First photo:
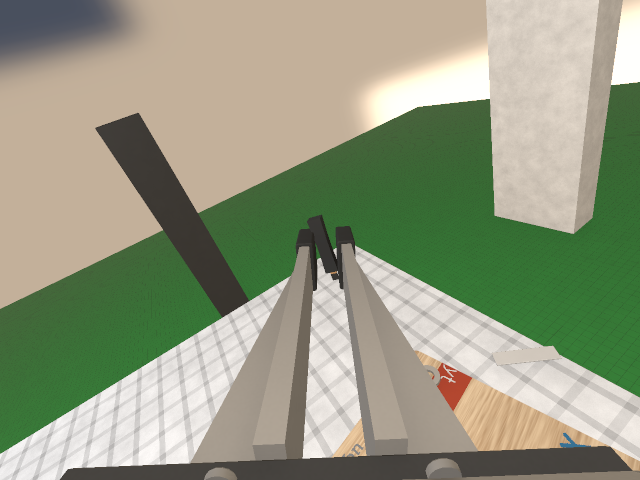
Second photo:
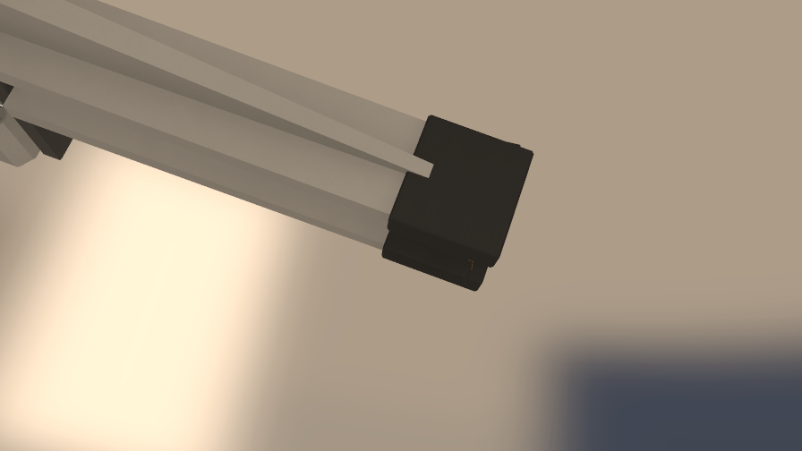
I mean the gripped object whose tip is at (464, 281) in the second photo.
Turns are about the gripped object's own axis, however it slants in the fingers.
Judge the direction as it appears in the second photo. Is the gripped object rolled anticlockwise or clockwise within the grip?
Anticlockwise

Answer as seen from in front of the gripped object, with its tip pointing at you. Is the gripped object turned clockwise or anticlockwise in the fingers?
Anticlockwise

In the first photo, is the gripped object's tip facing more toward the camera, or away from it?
Away
